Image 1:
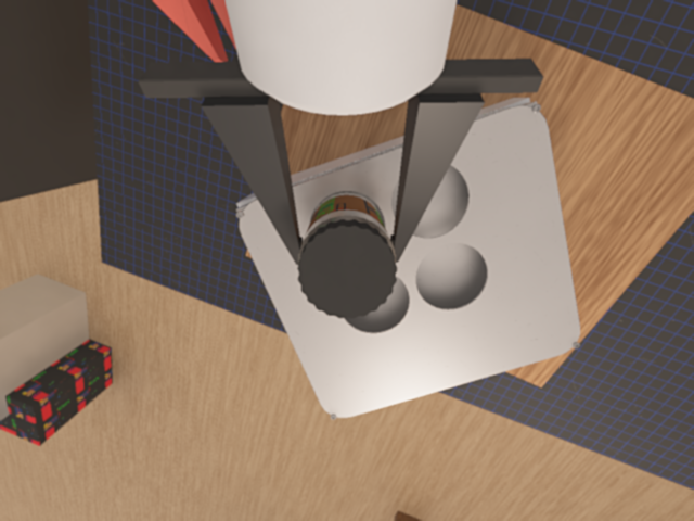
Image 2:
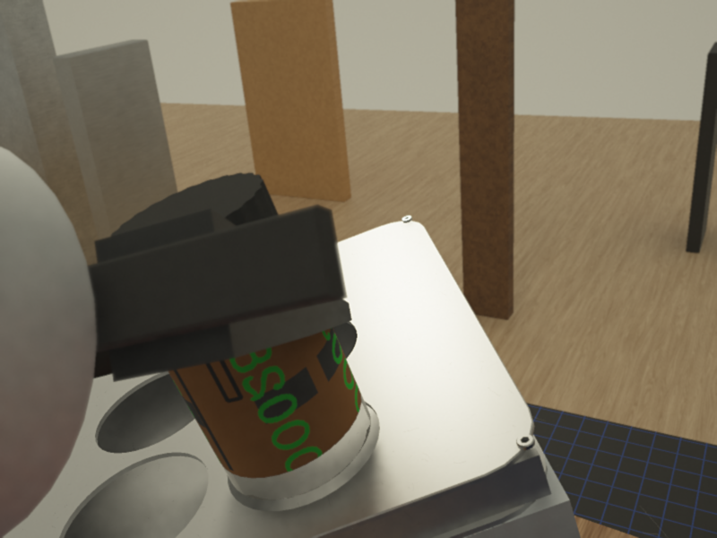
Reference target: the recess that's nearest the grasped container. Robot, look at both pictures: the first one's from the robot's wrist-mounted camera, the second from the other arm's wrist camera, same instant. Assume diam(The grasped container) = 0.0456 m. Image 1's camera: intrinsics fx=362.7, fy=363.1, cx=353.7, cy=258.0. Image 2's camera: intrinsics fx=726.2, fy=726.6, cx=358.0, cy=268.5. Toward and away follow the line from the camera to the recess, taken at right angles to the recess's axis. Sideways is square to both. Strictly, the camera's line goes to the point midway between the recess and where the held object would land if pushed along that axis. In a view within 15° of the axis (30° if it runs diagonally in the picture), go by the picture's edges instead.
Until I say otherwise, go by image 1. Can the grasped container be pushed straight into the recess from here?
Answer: Yes. It's lined up and straight, so guide it straight in.

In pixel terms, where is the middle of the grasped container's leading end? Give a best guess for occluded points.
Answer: (346, 227)

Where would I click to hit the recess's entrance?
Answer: (347, 229)

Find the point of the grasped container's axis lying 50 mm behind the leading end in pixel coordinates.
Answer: (347, 252)

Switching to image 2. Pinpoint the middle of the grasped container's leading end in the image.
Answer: (301, 446)

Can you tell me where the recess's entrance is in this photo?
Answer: (302, 447)

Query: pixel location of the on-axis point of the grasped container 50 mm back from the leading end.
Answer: (233, 310)

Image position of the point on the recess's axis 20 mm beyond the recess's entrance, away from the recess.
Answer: (278, 397)

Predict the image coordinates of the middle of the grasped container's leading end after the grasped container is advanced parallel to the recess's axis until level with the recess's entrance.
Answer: (303, 450)

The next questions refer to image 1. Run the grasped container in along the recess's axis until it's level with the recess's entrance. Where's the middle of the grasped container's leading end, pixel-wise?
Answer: (346, 227)
